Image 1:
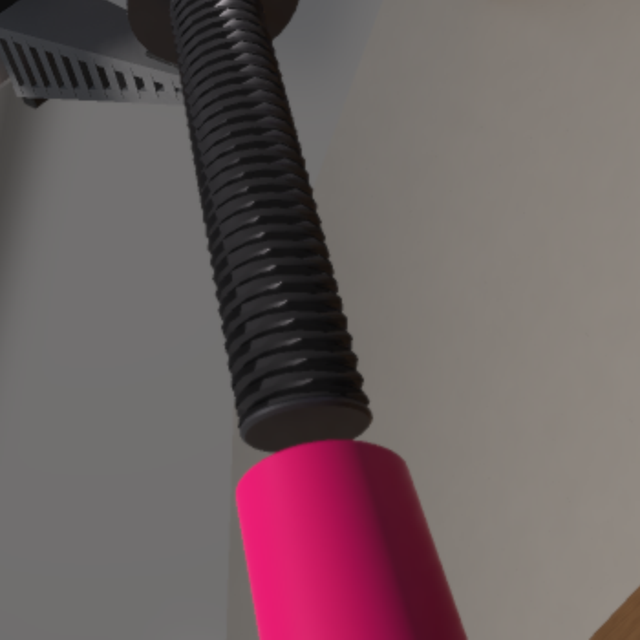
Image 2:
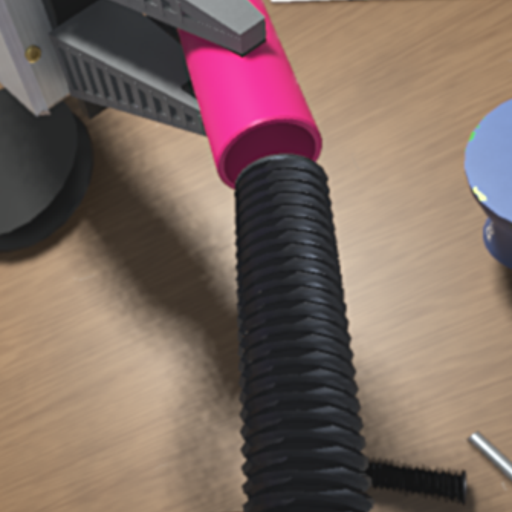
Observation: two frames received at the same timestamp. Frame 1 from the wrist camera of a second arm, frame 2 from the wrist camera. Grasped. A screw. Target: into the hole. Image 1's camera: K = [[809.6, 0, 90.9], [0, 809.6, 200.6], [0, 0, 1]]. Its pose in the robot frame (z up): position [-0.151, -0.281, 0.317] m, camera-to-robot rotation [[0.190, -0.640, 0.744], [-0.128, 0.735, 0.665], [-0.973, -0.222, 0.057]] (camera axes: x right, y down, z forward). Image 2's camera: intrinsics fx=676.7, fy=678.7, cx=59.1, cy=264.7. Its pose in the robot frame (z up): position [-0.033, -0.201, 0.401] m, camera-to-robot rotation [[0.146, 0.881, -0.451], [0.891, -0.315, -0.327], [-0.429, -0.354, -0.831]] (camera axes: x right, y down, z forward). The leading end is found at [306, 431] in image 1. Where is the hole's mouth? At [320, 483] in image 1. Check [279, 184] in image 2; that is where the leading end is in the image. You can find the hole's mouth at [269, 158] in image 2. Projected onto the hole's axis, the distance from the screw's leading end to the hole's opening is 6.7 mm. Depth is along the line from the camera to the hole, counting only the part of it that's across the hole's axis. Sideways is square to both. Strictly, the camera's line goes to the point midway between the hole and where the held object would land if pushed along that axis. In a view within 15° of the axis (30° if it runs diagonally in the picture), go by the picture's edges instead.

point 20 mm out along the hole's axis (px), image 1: [283, 339]
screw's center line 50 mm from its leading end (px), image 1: [238, 118]
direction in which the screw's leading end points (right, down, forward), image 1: [0.05, 0.79, -0.61]
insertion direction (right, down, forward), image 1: [0.03, 0.67, -0.74]
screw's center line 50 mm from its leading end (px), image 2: [303, 463]
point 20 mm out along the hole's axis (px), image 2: [298, 242]
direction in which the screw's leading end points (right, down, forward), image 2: [0.13, -0.80, 0.59]
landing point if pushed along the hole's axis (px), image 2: [270, 158]
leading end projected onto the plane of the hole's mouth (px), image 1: [320, 484]

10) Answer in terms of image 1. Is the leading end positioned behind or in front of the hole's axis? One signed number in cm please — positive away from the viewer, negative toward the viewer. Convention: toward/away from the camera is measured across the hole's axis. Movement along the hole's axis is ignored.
0.0

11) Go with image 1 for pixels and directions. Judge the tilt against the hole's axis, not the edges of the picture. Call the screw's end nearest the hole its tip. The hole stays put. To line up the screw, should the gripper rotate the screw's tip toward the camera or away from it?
Rotate the tip 10.2° toward the camera.

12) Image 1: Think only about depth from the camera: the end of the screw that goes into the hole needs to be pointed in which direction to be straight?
Toward the camera

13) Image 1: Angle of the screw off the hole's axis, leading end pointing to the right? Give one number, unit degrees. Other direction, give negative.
-2.0

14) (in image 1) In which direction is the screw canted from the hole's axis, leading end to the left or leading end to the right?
left
